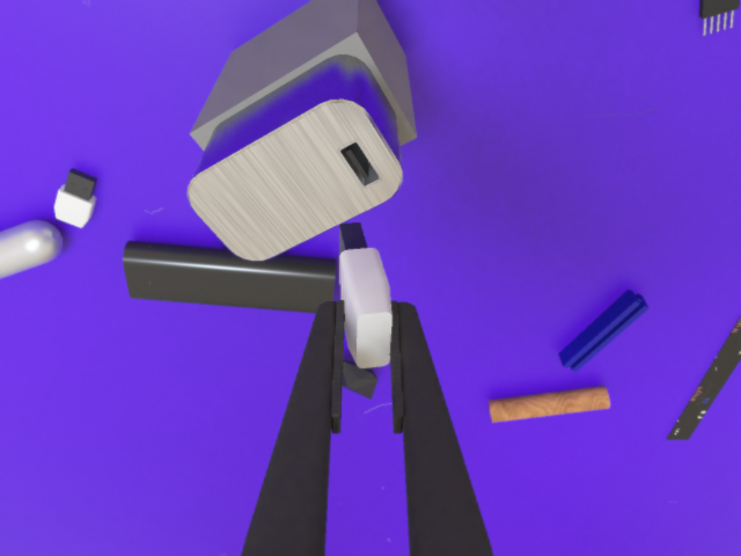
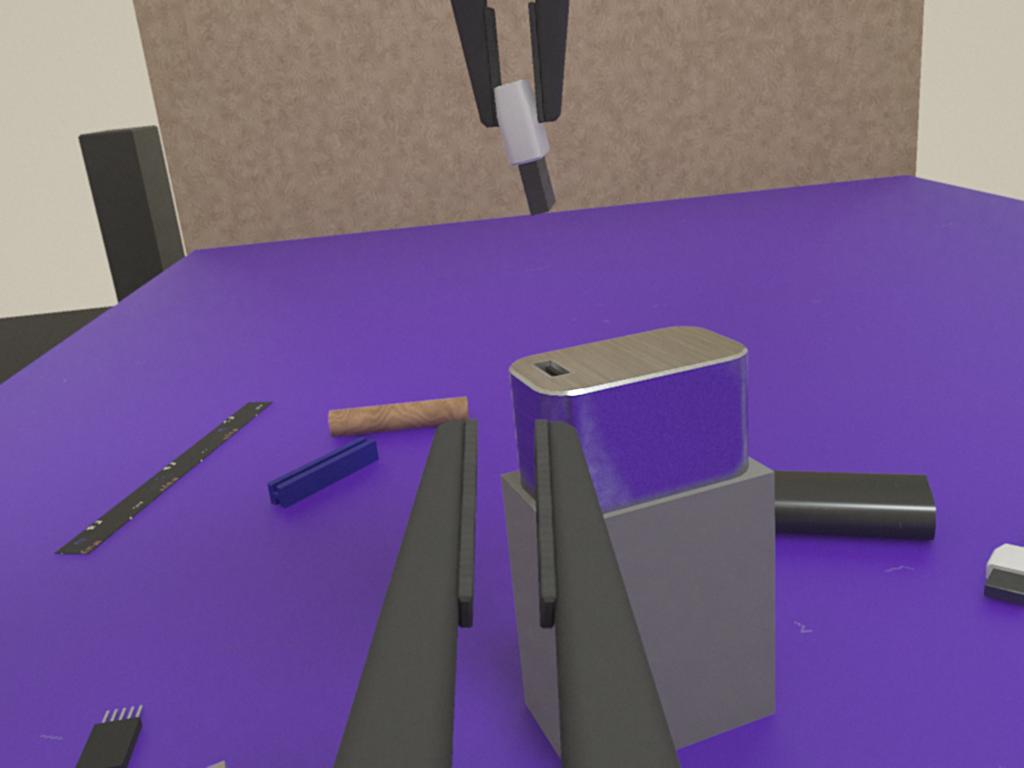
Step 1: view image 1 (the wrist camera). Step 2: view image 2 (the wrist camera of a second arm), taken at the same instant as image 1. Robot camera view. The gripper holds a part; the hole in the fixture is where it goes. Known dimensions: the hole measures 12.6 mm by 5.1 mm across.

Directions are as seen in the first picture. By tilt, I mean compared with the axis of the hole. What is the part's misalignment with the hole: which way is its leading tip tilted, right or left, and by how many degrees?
Left, 10 degrees

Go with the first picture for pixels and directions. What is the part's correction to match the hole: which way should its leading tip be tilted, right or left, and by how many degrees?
Right, 10 degrees

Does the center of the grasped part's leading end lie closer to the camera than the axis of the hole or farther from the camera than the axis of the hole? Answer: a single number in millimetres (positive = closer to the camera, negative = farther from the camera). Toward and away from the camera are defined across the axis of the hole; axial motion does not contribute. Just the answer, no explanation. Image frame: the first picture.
+3

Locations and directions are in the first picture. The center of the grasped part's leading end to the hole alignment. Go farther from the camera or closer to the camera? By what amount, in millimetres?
3 mm farther

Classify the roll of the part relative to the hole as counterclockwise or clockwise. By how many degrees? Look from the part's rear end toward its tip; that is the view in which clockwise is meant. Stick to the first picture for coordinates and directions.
31 degrees clockwise

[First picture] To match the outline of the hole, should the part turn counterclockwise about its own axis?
yes

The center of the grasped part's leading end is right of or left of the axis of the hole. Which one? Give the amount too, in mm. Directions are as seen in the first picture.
2 mm left

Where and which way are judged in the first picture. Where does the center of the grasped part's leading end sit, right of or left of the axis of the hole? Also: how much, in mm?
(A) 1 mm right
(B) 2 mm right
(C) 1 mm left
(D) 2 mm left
D
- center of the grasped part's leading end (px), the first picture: (349, 246)
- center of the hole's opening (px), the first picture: (360, 164)
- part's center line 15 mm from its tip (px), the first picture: (361, 290)
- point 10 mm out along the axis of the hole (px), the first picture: (359, 183)
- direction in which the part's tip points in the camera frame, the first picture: [-0.17, -0.61, 0.77]
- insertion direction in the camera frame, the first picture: [0.00, -0.64, 0.77]
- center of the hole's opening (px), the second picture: (551, 368)
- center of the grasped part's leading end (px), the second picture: (543, 209)
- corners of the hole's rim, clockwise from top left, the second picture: (532, 364), (551, 360), (571, 373), (552, 377)
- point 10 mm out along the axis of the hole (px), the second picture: (548, 330)
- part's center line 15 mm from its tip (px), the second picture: (527, 145)
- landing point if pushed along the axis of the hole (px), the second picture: (557, 371)
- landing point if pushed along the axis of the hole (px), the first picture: (353, 155)

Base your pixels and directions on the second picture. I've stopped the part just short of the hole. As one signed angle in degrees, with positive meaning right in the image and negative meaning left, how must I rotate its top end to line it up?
10°
